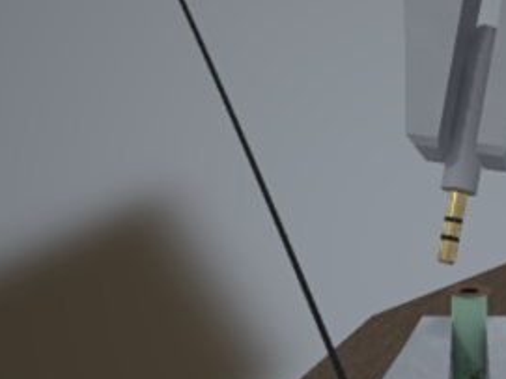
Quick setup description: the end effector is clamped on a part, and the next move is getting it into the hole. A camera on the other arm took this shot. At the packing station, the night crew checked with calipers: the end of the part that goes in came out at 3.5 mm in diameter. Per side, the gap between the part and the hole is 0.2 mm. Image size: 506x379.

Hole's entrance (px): (469, 290)
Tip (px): (445, 263)
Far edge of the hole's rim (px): (469, 288)
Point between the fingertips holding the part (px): (461, 158)
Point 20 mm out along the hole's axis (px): (469, 186)
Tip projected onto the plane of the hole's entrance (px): (445, 292)
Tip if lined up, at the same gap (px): (469, 262)
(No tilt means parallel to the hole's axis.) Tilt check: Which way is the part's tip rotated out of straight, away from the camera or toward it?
The tip is rotated 16.3° toward the camera.
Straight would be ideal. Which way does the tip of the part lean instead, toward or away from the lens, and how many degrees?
Toward the lens, 16.3°
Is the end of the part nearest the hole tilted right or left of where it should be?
left
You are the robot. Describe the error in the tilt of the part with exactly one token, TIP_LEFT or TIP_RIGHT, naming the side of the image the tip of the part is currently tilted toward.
TIP_LEFT
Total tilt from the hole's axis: 19.3°
